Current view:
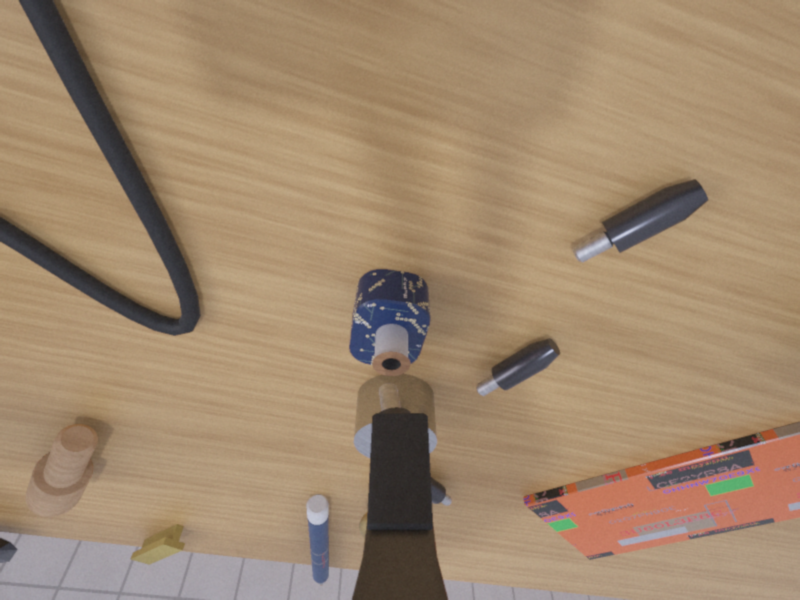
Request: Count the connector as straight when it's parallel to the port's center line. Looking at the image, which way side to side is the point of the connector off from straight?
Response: Left
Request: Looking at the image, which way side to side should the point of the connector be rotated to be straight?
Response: Right
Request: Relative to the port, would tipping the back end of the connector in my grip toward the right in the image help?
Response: No
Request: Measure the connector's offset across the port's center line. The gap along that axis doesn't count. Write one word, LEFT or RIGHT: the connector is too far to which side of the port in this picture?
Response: LEFT
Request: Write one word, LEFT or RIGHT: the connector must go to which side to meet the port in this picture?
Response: RIGHT
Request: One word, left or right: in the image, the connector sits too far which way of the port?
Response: left
